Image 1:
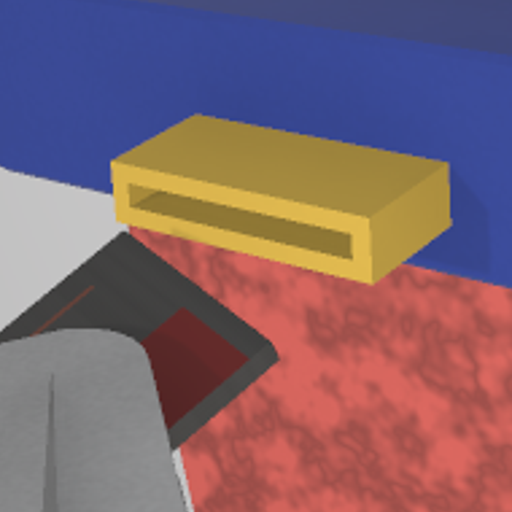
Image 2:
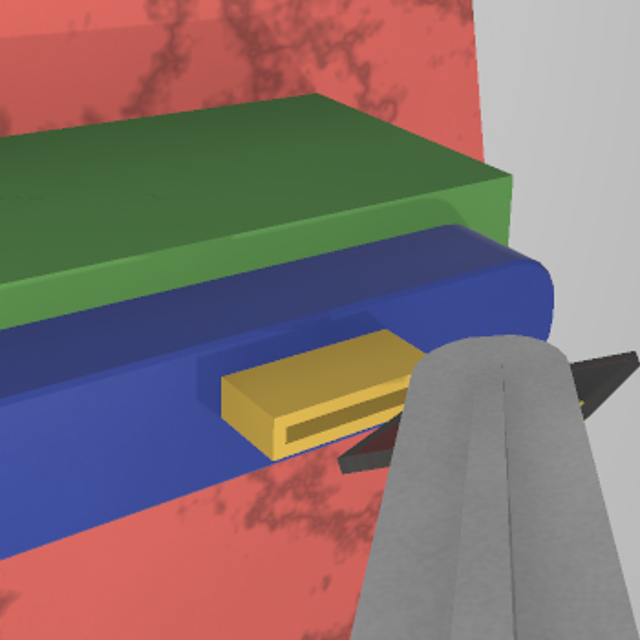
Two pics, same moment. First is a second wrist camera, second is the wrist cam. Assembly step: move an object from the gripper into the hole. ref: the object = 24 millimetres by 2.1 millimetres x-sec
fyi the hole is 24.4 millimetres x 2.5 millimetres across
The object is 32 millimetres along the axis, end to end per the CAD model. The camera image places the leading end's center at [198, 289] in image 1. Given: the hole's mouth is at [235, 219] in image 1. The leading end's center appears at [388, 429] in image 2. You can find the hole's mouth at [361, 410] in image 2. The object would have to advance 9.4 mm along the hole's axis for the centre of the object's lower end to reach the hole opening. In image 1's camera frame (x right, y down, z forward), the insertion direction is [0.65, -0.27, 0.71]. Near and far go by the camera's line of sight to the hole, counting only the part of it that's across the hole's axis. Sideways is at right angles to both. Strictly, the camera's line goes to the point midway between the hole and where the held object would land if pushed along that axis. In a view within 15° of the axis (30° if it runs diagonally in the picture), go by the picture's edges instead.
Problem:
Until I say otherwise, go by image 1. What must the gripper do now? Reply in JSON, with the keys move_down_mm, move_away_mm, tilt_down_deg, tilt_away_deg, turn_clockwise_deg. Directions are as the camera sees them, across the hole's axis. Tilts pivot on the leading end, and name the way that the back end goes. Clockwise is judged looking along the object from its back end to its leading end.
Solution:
{"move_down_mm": -3.3, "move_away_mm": 0.5, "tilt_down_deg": -7, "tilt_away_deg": -34, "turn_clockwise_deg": 2}
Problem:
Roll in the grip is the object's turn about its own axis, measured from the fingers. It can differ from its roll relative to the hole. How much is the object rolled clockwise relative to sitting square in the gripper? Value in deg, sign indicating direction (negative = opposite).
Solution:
8
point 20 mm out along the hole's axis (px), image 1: [97, 307]
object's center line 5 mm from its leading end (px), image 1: [154, 326]
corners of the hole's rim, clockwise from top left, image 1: [127, 183], [351, 234], [352, 260], [129, 207]
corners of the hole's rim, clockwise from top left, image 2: [286, 427], [431, 379], [430, 394], [285, 444]
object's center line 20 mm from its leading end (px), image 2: [518, 406]
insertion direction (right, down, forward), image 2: [-0.64, -0.23, 0.73]
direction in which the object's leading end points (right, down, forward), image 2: [-0.84, 0.27, 0.47]
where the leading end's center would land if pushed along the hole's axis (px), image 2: [347, 400]
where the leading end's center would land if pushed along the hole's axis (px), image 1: [259, 248]
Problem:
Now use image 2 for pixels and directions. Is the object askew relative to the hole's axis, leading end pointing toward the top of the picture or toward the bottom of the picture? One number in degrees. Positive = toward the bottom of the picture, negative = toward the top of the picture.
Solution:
35
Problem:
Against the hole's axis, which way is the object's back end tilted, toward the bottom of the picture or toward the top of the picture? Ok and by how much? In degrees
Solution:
35 deg up
